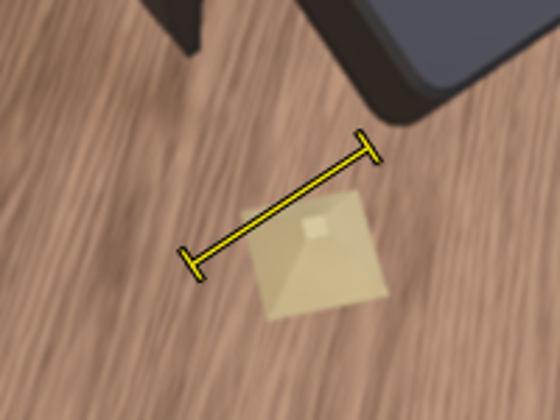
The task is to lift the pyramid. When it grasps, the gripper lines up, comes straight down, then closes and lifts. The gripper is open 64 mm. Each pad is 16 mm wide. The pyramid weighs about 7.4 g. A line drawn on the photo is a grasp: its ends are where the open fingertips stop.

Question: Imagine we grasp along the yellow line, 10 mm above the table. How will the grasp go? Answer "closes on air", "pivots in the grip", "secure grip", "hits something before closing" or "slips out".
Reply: slips out
